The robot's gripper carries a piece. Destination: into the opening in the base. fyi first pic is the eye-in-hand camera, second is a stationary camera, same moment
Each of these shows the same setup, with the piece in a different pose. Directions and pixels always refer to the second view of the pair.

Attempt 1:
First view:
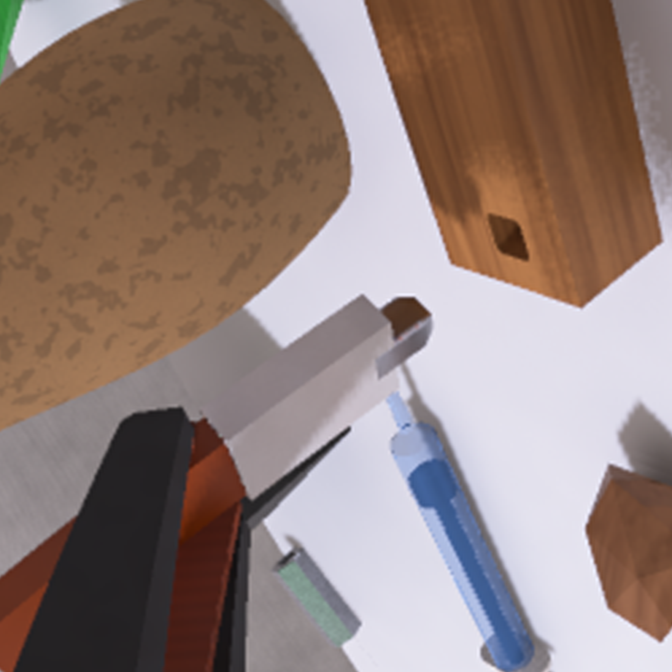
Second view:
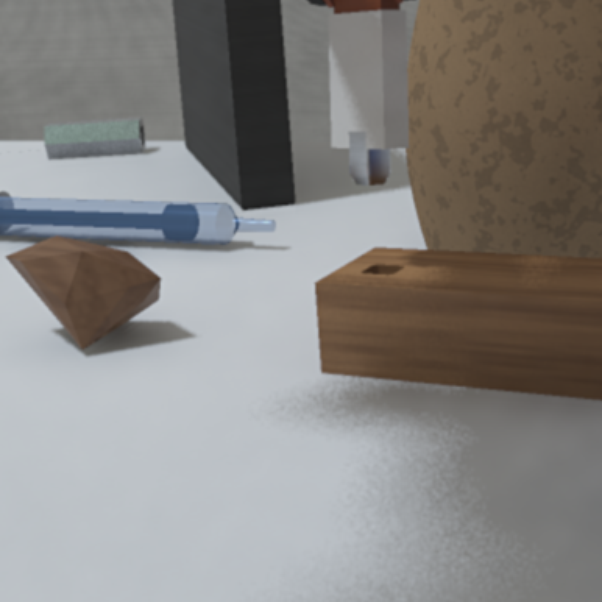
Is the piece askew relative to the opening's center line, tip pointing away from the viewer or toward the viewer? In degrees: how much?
6.8° toward

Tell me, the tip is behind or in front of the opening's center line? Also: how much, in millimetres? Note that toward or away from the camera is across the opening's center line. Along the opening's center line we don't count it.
1.3 mm behind

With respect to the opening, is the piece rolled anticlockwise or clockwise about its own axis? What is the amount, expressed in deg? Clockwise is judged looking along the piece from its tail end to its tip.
25.2° clockwise

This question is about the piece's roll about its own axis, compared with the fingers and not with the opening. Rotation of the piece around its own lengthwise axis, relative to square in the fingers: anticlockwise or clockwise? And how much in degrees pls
15.8° clockwise

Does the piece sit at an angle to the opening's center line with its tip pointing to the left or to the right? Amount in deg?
2.2° left

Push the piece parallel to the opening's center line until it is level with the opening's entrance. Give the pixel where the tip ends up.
(375, 268)

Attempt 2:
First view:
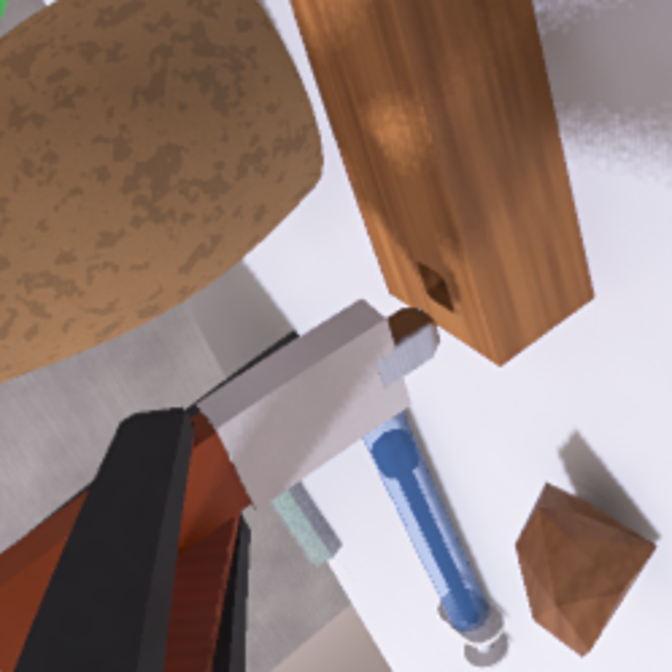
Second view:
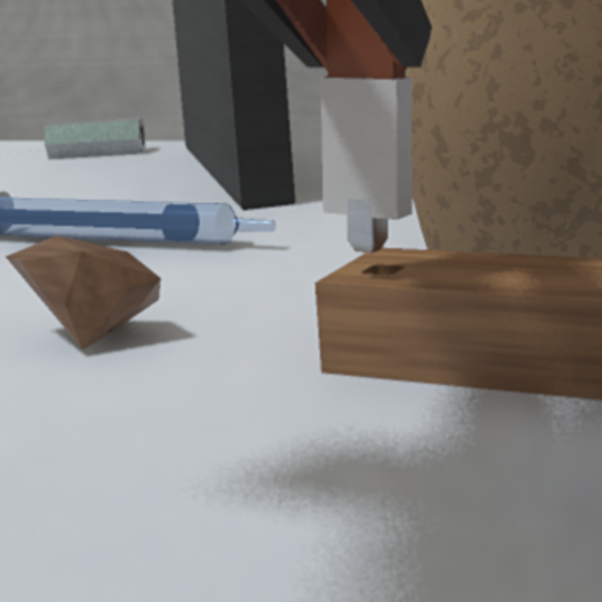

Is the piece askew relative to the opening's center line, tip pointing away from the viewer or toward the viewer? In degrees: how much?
1.1° toward

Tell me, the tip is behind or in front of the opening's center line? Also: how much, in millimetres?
4.9 mm in front

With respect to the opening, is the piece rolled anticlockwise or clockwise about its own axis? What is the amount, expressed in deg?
4.1° clockwise

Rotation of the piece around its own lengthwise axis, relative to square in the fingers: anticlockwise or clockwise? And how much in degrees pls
0.0°

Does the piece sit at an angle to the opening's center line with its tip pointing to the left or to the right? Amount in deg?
2.9° left

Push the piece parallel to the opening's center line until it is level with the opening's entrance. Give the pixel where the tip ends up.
(369, 277)

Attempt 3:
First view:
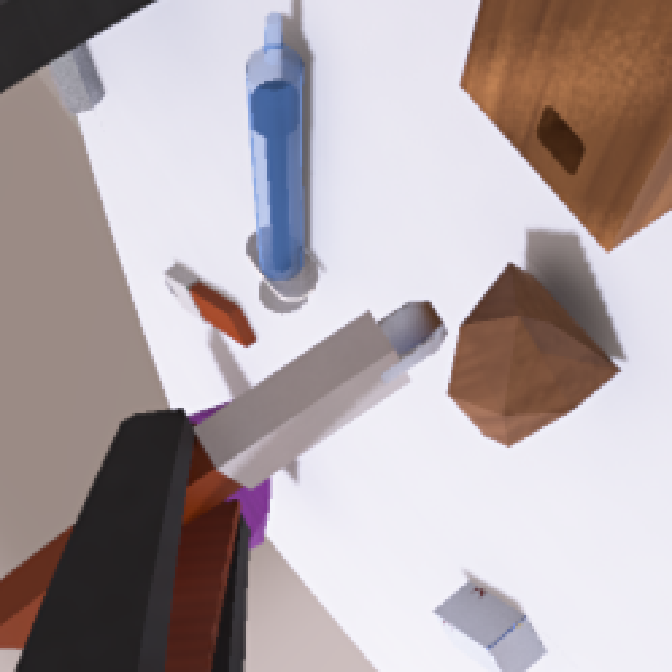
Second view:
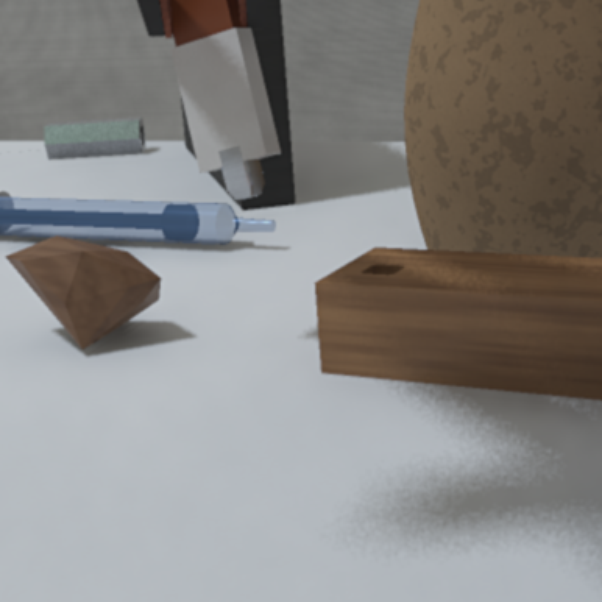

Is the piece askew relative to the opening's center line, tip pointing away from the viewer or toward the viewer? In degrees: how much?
12.7° toward

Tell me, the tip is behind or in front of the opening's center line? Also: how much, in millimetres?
11.8 mm behind

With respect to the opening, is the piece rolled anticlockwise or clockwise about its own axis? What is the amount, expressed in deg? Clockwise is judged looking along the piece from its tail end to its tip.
1.1° anticlockwise

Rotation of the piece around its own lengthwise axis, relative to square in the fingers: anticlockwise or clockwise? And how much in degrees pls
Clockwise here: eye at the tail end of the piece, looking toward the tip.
29.6° clockwise

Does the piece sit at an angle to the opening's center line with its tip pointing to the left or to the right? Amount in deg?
9.4° right

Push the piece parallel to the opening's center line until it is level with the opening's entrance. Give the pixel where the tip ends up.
(253, 263)

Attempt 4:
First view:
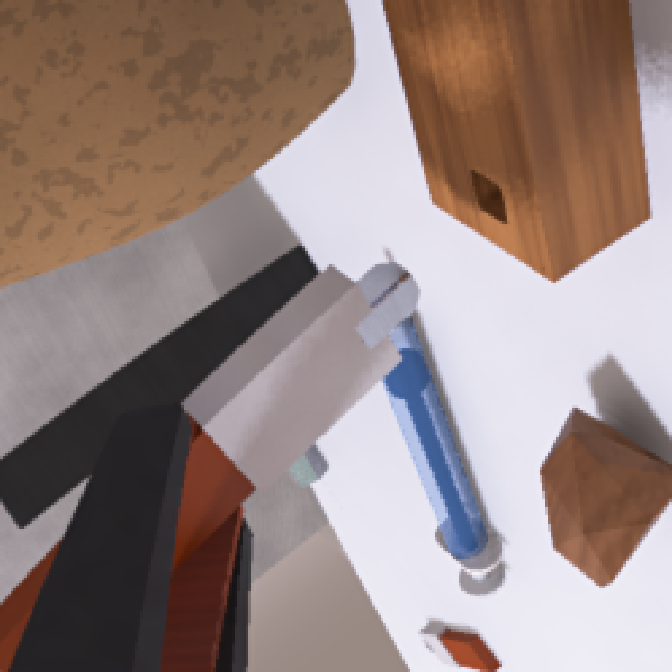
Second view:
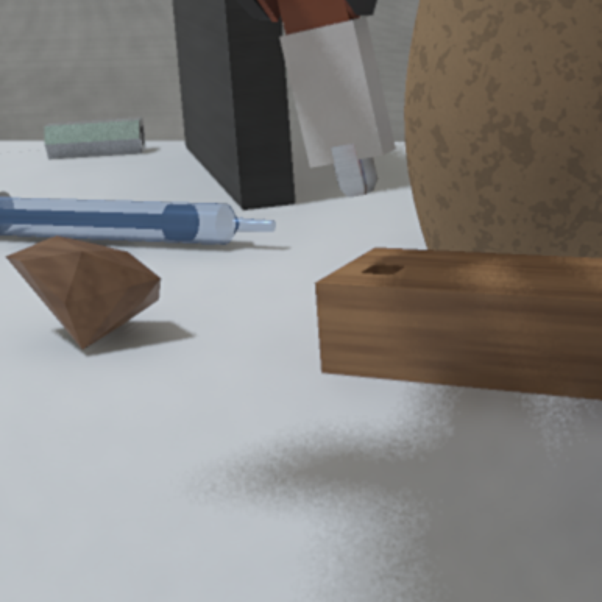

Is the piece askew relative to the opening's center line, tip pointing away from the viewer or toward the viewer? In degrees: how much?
3.6° toward

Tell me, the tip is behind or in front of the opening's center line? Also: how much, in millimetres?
1.1 mm behind

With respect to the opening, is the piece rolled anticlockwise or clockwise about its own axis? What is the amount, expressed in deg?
0.0°

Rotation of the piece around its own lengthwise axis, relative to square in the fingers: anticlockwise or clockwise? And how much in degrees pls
0.1° anticlockwise

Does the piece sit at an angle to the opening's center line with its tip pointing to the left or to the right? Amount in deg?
9.2° right

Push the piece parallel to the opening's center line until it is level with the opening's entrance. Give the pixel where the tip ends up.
(365, 269)

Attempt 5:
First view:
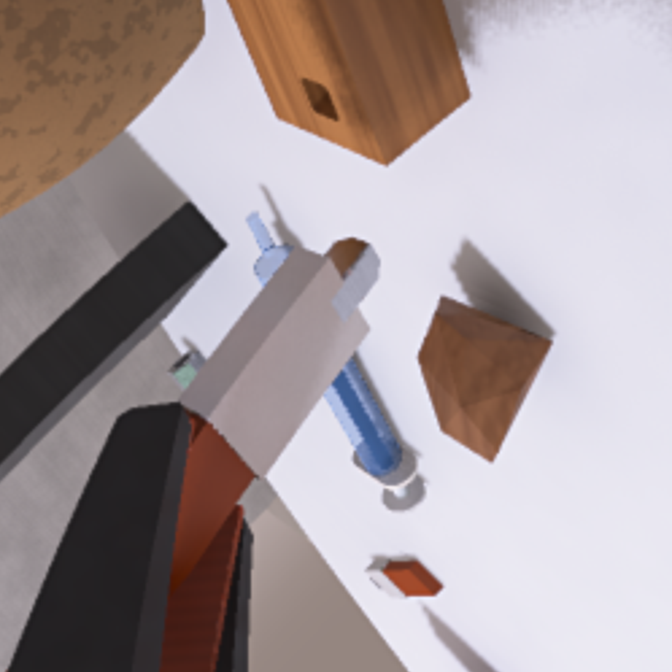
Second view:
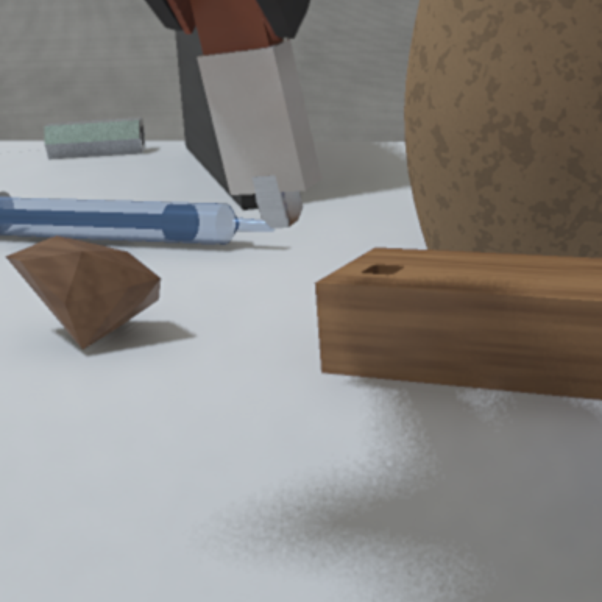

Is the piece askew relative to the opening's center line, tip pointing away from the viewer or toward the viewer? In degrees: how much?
4.5° away

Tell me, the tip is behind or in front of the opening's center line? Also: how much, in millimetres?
16.0 mm in front

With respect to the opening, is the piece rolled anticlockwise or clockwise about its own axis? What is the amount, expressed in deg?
2.9° clockwise

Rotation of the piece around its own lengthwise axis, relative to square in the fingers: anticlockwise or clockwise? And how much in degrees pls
1.6° clockwise

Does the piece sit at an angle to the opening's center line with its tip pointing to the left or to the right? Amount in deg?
8.4° right

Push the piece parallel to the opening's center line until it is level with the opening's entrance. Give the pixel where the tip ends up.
(290, 299)

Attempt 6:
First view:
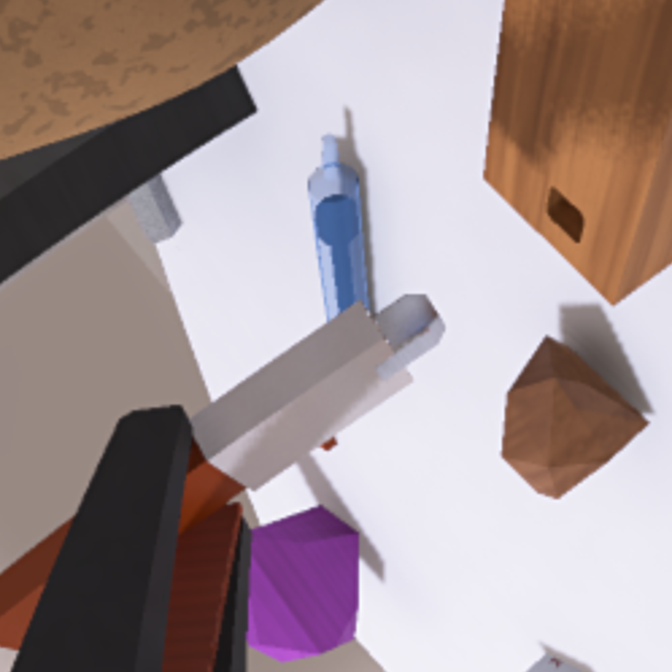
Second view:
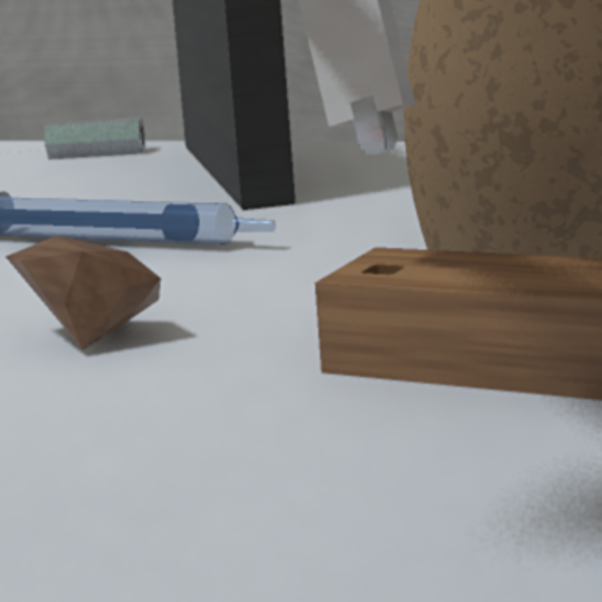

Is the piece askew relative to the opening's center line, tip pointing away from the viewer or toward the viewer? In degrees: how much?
15.4° toward

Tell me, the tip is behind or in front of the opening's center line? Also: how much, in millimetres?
1.9 mm in front

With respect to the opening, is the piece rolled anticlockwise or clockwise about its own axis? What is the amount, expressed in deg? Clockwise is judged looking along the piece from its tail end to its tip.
1.0° anticlockwise

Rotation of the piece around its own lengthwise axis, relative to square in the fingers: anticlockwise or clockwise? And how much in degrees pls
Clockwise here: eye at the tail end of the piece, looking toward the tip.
22.3° clockwise

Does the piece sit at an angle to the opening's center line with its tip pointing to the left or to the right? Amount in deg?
10.1° right

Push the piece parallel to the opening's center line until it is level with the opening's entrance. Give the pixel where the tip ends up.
(388, 271)
